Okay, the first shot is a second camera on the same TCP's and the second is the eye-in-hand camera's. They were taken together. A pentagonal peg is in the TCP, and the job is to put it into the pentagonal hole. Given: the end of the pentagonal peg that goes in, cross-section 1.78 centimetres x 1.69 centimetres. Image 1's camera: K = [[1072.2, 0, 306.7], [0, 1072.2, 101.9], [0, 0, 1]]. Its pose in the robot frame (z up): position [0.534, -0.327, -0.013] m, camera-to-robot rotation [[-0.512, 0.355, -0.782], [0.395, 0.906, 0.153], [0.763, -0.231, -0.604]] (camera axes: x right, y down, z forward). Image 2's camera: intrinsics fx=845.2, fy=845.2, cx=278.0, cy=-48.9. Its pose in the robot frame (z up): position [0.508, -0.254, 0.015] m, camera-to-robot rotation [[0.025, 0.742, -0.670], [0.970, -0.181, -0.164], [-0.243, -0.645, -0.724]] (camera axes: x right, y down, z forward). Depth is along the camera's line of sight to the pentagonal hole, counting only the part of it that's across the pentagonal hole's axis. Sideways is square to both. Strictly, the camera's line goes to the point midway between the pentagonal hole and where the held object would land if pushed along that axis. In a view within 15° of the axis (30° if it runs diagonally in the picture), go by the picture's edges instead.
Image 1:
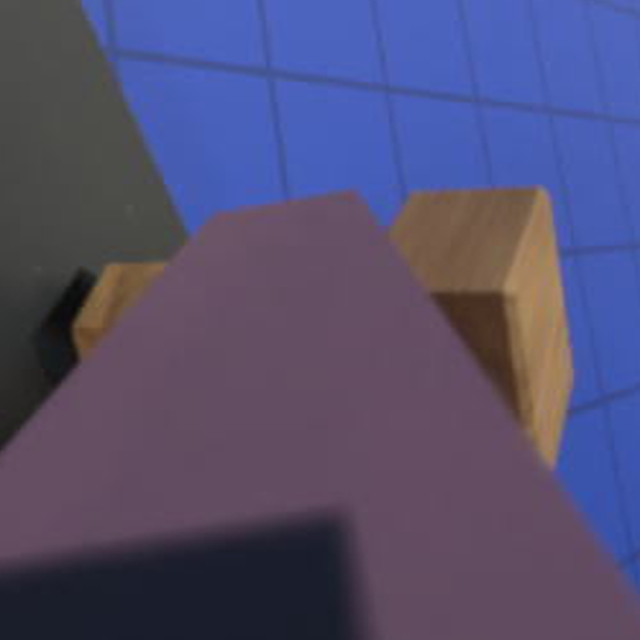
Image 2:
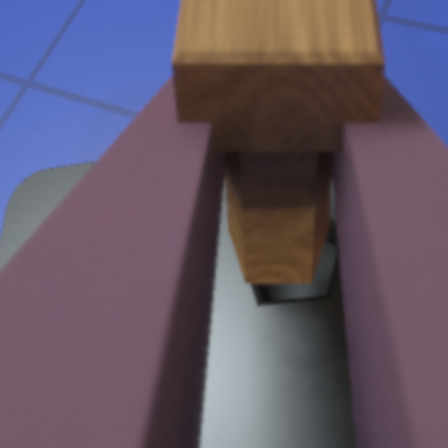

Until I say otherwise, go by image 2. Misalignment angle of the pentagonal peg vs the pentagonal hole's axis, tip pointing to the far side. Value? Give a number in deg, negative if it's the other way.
-4
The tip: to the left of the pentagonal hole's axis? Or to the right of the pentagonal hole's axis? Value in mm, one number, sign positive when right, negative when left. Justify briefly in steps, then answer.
Tip at (278, 248), pentagonal hole at (291, 252)
Gap along the axis ≈ 3.4 mm
Pushed straight in, it lands at (283, 256)
Its miss has a component of 9.0 px left
Scale that way ≈ 5.72 px/mm
Offset = 9.0 / 5.72 = 1.6 mm
Answer: -1.6
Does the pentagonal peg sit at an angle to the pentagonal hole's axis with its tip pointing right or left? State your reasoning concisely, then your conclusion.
Tip at (278, 248)
50 mm back along its center line: (278, 33)
If it were straight, that would be at (186, 100)
The difference has a component of 115.0 px right
At about 7.4 px/mm, that's 115.0 / 7.4 = 15.5 mm
Its rear end leans asin(15.5 / 50) = 18° that way, so its tip points left
Answer: Left
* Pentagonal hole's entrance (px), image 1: (95, 345)
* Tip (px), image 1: (105, 334)
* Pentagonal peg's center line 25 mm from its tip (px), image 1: (278, 336)
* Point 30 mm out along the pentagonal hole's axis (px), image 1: (260, 321)
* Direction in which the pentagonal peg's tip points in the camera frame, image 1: [-0.92, 0.07, 0.38]
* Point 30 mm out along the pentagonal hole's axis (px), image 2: (245, 176)
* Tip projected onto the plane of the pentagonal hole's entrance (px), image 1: (88, 337)
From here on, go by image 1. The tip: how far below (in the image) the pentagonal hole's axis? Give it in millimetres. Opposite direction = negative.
-1.2
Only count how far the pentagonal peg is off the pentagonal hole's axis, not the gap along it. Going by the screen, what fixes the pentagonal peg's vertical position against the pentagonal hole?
Bring it lower
